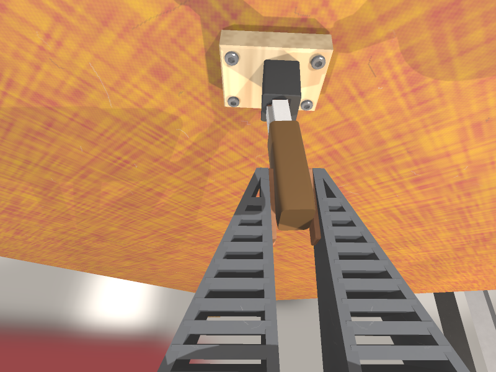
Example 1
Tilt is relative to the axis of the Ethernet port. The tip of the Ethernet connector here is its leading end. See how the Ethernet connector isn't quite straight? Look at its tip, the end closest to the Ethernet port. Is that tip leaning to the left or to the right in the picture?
Left
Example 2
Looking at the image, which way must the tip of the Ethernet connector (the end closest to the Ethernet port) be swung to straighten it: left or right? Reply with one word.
right
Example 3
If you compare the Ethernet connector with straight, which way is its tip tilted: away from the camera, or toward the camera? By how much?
Away from the camera, 6.0 degrees
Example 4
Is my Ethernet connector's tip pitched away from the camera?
Yes.
